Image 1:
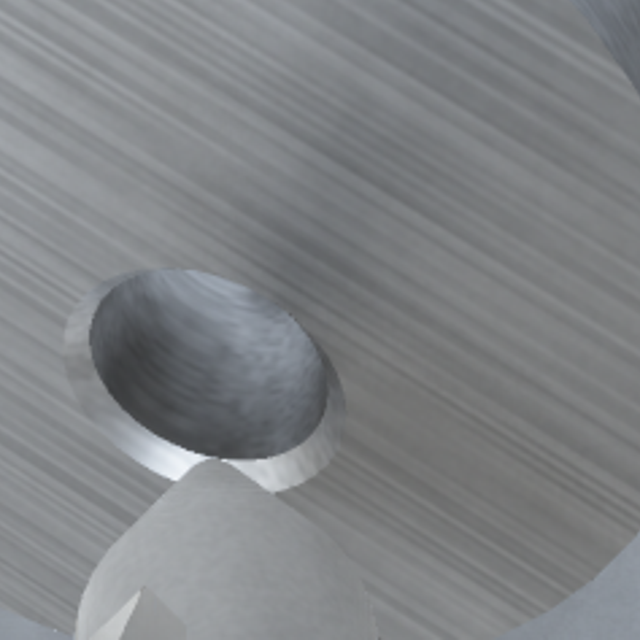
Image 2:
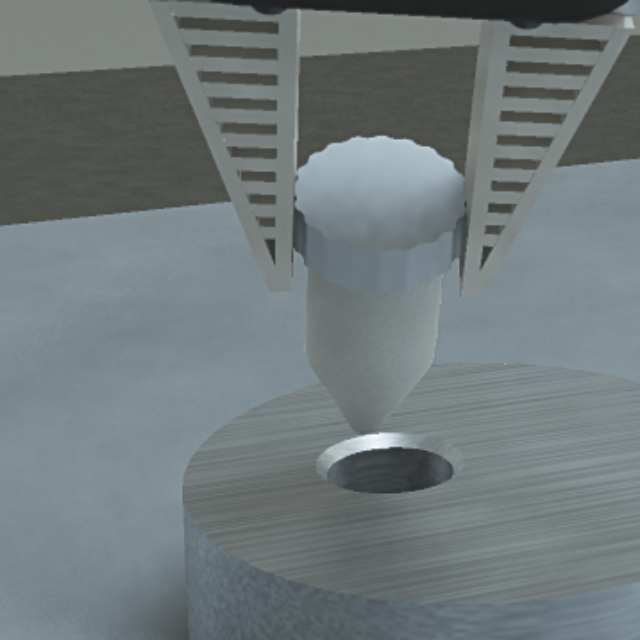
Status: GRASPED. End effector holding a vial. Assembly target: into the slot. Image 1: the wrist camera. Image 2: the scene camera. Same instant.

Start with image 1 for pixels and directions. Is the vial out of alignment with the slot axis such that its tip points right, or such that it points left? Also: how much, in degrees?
11° left
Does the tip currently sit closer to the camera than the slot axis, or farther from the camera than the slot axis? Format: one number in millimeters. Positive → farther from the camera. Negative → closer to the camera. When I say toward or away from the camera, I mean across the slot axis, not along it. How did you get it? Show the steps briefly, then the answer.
Image 1: tip at (213, 490), slot at (200, 384)
Image 2: tip at (365, 422), slot at (390, 462)
Let g be the gap along the axis, d the offset away from image 1's camera, and s the offset to the right in image 1
s ≈ 3.7 mm
In image 1 it looks 7.5 mm out along the axis: 0.77 g + 0.64 d - 0.01 s = 7.5
In image 2 it looks -4.4 mm across the axis (right is positive): -0.53 d - 0.85 s = -4.4
Solving: g = 7.8 mm, d = 2.4 mm
Final answer: 2.4
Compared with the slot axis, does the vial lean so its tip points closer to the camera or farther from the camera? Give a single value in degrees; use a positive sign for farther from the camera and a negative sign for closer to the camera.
25
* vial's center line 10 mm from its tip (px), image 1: (218, 561)
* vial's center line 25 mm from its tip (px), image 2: (371, 326)
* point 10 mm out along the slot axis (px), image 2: (389, 410)
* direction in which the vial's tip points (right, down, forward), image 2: [-0.14, 0.76, 0.63]
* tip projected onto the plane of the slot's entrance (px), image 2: (365, 462)
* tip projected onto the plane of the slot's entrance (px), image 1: (233, 417)
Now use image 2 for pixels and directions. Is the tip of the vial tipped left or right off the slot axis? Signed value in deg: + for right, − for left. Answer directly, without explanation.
-3
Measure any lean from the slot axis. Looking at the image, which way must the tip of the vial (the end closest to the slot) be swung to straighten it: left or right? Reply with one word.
right
